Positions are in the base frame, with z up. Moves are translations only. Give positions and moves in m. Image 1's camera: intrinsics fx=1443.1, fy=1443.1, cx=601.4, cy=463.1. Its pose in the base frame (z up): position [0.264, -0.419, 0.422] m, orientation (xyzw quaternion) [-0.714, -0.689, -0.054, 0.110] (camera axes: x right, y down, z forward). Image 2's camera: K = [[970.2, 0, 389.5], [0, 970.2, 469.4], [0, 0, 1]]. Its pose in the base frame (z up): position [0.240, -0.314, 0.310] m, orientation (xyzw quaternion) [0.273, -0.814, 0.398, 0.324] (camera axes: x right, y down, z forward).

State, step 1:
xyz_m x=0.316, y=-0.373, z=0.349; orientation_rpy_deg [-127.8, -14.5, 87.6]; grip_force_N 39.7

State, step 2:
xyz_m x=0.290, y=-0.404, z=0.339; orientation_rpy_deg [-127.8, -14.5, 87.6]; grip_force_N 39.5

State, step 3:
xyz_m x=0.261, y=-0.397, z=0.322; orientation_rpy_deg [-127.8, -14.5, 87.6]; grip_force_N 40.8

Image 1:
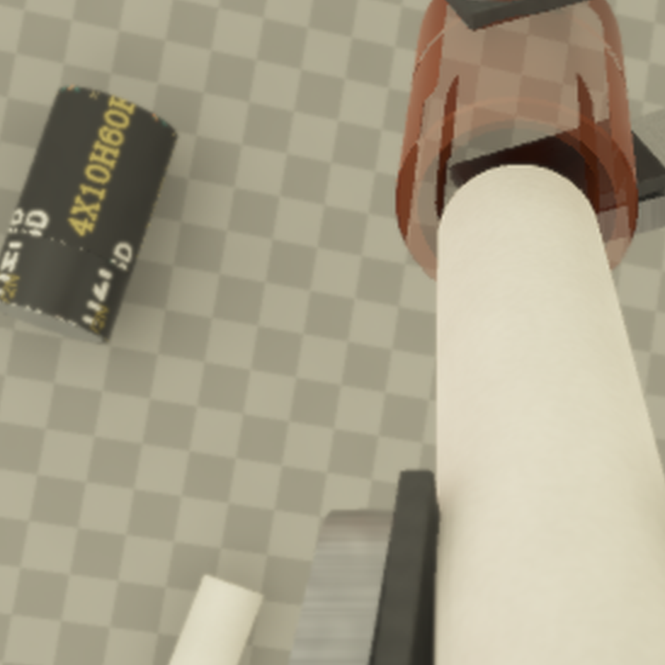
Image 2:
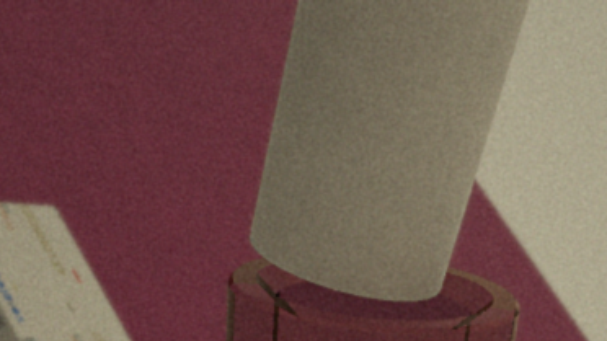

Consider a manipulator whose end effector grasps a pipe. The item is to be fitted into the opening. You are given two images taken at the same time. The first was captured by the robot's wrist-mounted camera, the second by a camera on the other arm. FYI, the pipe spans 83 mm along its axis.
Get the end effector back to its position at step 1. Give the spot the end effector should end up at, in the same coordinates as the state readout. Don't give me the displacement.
x=0.316, y=-0.373, z=0.349
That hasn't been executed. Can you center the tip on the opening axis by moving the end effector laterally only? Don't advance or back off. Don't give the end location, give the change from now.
x=-0.002, y=0.000, z=0.002
